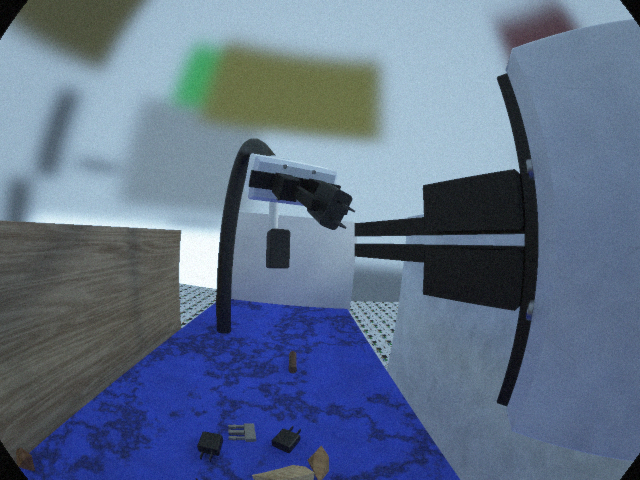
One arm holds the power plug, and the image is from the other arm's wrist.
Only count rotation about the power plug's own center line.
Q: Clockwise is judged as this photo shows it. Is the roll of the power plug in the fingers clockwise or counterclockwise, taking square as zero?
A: Clockwise
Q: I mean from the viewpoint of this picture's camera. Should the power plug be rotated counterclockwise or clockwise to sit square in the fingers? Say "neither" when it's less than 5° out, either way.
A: Counterclockwise
